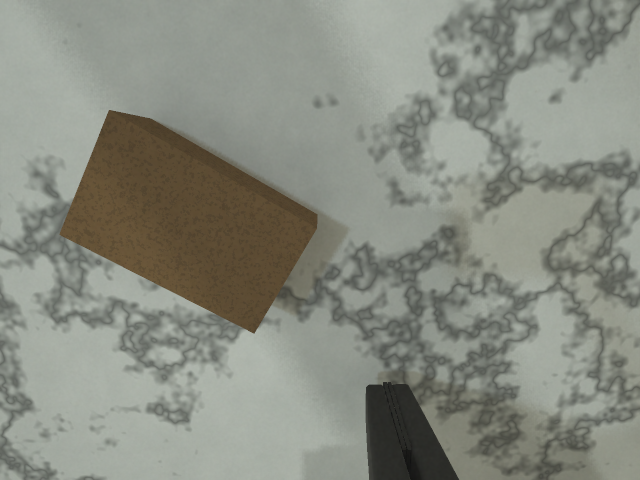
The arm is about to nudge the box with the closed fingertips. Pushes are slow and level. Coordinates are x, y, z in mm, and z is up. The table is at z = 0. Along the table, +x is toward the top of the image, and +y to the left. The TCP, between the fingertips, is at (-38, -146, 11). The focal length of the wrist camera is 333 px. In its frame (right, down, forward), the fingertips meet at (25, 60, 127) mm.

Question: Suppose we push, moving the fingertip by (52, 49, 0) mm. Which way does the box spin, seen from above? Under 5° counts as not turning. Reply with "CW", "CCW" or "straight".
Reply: straight

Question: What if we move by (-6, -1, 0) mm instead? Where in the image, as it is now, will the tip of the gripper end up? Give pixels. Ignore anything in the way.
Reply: (388, 410)

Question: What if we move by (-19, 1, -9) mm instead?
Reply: (377, 420)
